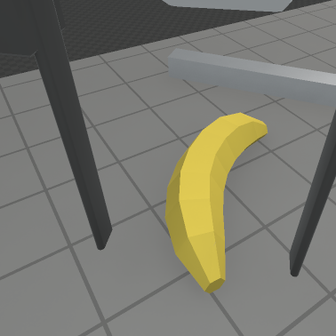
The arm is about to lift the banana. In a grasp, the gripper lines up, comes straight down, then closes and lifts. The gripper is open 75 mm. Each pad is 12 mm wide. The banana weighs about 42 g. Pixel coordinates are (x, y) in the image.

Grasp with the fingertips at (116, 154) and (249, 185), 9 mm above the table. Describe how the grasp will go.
It's held firmly, and lifts cleanly.
